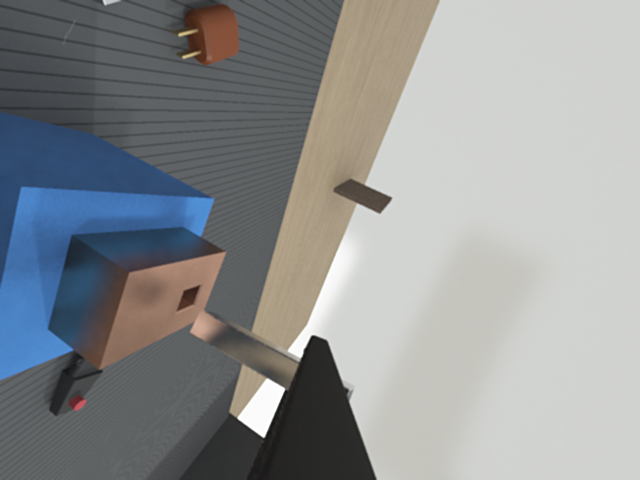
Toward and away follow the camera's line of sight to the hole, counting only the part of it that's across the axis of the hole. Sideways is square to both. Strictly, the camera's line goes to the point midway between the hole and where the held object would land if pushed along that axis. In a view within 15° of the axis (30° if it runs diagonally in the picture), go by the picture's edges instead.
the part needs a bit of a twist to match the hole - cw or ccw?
ccw

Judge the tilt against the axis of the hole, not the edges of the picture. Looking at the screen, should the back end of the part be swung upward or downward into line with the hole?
downward

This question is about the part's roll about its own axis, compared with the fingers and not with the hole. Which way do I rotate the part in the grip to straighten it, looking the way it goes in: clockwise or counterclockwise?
counterclockwise

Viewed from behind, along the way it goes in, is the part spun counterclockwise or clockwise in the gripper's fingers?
clockwise

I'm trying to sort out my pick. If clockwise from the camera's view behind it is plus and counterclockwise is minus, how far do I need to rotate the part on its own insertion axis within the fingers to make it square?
-22°

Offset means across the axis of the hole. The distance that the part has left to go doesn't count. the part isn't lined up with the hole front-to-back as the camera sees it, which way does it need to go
back, away from the camera

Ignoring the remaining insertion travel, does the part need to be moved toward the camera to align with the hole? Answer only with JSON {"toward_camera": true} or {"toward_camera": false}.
{"toward_camera": false}

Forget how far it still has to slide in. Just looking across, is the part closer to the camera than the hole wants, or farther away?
closer

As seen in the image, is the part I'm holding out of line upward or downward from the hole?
downward

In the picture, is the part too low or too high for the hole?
It's too low in the picture.

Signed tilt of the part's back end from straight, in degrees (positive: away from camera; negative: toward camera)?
-13°

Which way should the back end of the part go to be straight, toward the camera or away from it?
Away from the camera, by 13°.
